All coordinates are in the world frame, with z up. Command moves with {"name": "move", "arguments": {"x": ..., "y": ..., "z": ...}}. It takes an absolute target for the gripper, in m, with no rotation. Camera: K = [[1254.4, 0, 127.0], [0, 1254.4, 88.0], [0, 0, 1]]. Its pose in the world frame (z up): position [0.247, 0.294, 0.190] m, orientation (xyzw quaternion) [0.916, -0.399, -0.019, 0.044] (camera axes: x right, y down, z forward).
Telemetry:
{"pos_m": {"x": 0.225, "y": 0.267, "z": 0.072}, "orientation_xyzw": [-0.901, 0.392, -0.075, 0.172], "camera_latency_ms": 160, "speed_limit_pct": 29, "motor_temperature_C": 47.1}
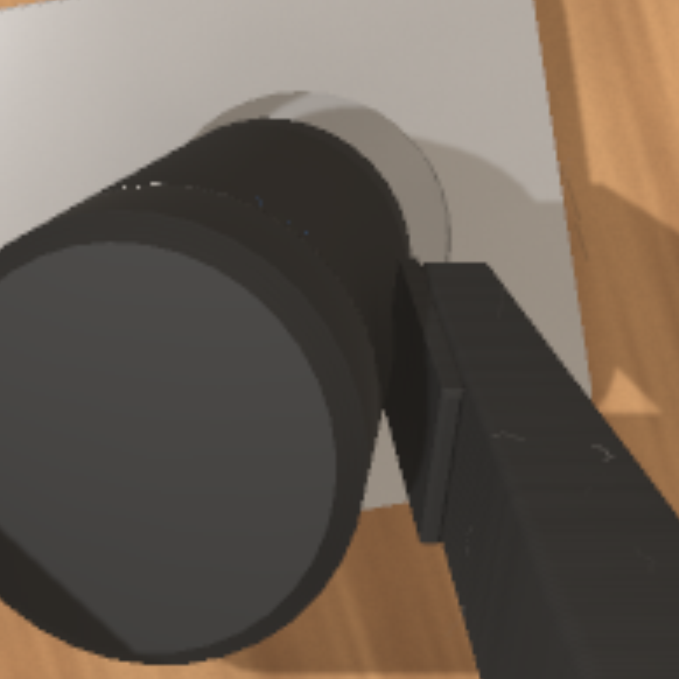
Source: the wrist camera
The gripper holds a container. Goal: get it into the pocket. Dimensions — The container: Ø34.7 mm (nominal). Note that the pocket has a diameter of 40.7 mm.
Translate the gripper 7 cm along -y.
{"name": "move", "arguments": {"x": 0.225, "y": 0.197, "z": 0.072}}
